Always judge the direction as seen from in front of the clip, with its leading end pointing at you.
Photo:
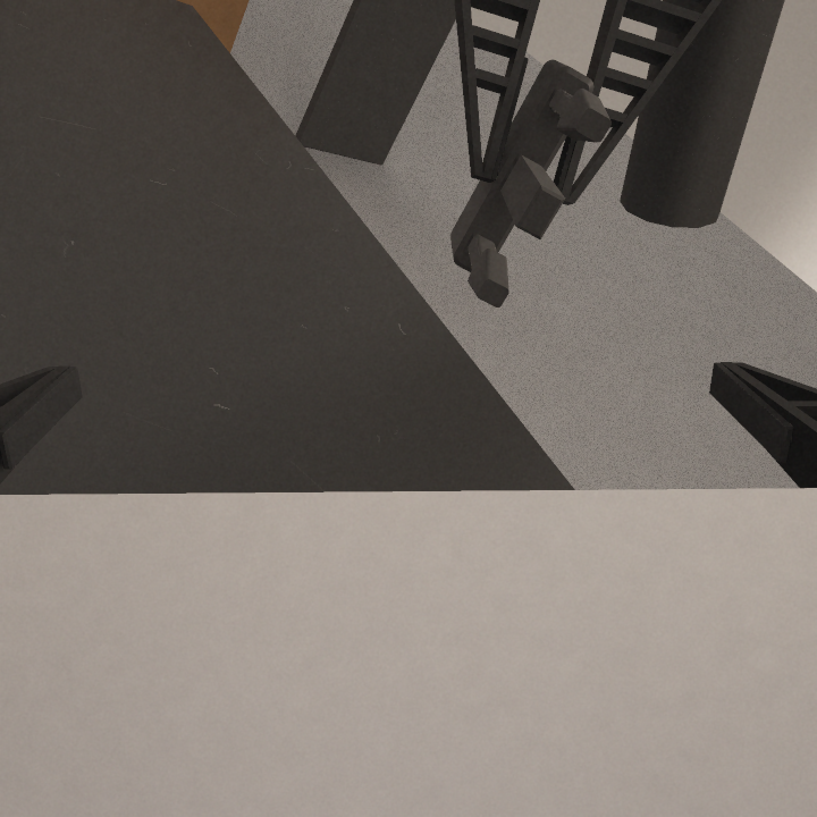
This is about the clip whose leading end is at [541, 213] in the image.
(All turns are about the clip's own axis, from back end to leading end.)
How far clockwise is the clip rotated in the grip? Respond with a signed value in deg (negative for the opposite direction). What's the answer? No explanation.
12
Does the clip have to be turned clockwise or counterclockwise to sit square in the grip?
counterclockwise
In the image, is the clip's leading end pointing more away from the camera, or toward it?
toward
